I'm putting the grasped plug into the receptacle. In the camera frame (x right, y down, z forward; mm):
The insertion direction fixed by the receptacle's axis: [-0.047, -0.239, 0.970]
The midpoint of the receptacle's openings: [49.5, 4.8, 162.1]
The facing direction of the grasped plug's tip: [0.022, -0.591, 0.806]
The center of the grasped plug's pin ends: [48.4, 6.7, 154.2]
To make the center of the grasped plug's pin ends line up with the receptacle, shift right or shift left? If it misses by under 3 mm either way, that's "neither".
neither

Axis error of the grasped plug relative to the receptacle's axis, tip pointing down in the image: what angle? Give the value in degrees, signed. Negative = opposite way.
-22

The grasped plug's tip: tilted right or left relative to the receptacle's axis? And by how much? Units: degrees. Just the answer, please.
Right, 4°
